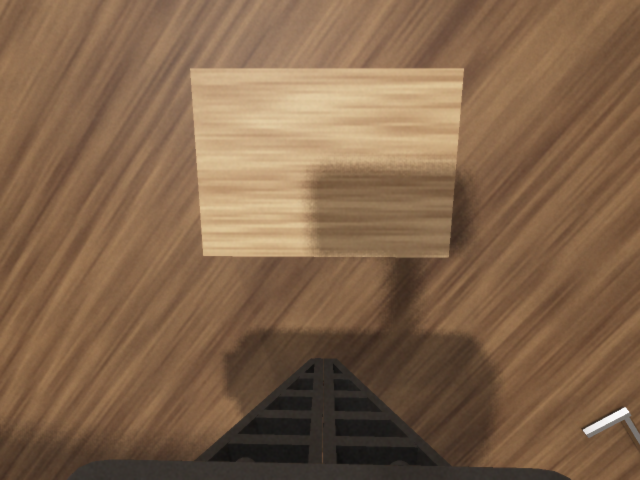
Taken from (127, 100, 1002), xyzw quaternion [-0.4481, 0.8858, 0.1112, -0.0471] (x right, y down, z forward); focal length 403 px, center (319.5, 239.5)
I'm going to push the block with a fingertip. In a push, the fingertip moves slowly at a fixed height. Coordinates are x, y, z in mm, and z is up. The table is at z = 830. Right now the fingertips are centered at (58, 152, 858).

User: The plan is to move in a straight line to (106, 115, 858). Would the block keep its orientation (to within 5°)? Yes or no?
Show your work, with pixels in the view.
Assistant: The push goes from (323, 365) to (328, 213).
In the view, it goes mostly up.
The center of mass is at (325, 164).
The push's line passes through the center of mass.
Pushing up, through the center of mass, slides it with almost no turn.
Answer: Yes
